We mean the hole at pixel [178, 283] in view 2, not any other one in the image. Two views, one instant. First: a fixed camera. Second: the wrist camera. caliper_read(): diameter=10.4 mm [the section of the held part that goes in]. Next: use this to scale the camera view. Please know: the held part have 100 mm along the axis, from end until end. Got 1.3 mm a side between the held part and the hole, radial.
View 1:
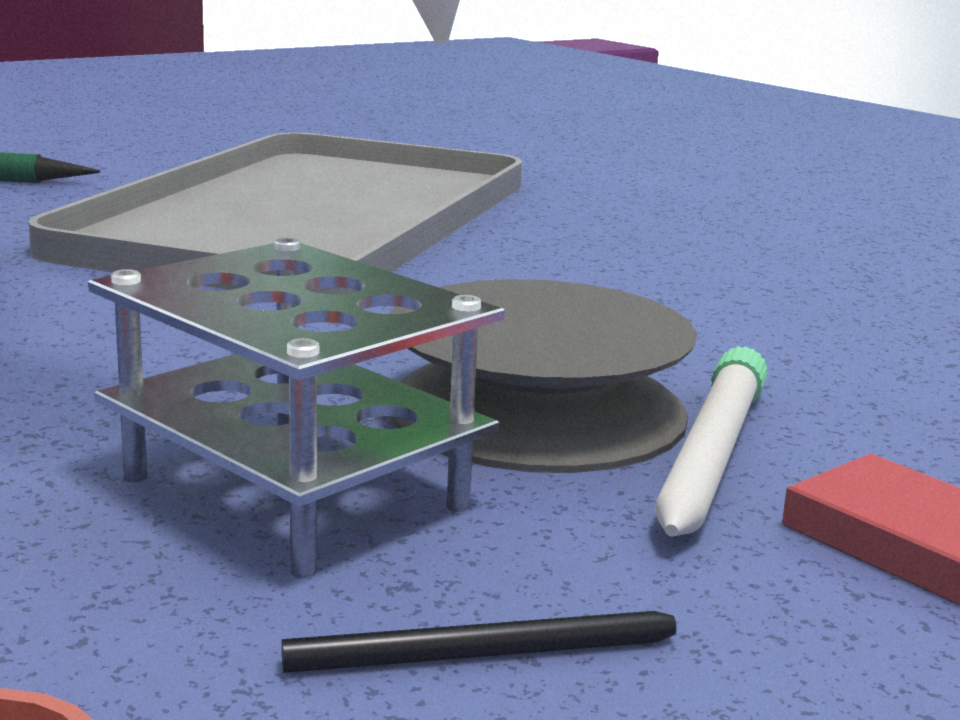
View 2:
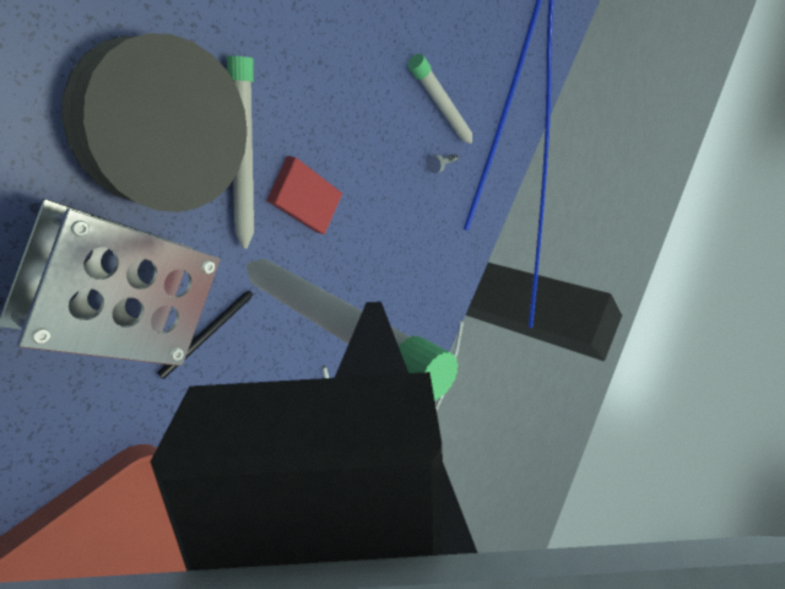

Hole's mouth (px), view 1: [389, 304]
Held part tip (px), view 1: [441, 43]
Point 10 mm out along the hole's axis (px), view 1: [390, 255]
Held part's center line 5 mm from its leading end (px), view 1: [439, 17]
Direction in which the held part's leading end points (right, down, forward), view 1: [0.11, 0.94, 0.32]
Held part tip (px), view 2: [249, 265]
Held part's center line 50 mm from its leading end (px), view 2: [325, 309]
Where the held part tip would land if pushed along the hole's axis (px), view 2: [180, 239]
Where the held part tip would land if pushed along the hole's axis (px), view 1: [434, 280]
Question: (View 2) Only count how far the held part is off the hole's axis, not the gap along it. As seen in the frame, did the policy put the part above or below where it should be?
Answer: Above
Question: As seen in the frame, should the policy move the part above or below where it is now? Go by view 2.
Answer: Below
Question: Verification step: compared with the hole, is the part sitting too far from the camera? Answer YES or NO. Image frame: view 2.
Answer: NO
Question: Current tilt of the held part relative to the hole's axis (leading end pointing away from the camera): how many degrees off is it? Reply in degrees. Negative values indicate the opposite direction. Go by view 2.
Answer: 6.4
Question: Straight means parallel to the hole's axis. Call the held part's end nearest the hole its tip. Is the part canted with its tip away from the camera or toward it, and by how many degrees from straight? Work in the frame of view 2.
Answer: Tip away from the camera, 6.4°
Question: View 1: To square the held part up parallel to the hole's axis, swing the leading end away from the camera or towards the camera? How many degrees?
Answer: Away, 1.5°
